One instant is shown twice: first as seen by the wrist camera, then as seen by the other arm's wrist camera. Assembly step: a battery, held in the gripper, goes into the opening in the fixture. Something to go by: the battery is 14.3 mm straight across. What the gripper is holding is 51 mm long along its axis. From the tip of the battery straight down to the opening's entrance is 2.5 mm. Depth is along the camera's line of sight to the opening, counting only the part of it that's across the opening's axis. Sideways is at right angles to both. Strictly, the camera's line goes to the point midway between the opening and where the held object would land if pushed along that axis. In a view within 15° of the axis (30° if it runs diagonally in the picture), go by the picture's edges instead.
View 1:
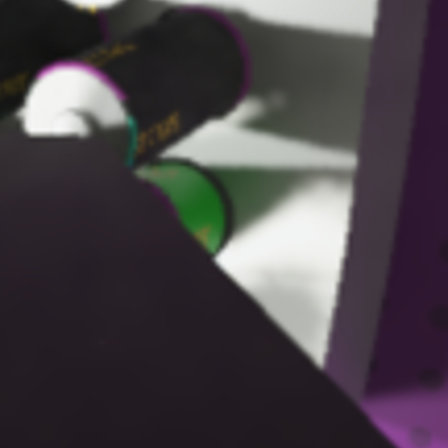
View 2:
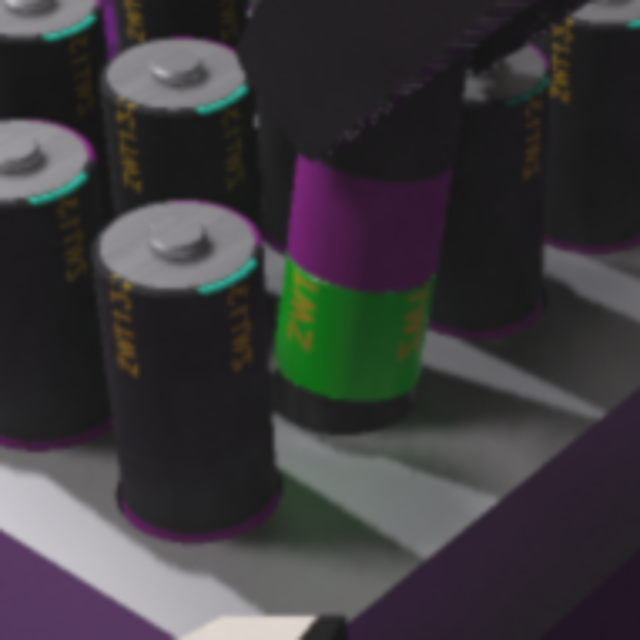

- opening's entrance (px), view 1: (182, 211)
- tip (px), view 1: (174, 218)
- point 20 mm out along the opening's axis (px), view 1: (100, 270)
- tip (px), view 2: (346, 367)
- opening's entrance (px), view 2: (345, 386)
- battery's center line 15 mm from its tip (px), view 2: (366, 229)
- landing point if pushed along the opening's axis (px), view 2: (347, 387)
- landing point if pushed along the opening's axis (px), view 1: (183, 211)

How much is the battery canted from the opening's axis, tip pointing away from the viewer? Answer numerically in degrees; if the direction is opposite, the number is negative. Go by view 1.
9

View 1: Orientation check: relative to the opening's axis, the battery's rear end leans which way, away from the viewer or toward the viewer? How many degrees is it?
9 deg toward

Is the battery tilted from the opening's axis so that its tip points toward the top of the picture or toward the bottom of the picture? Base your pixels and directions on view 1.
down

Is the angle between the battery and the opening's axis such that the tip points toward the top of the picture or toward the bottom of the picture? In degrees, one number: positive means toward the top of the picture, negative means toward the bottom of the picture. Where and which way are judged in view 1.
-8
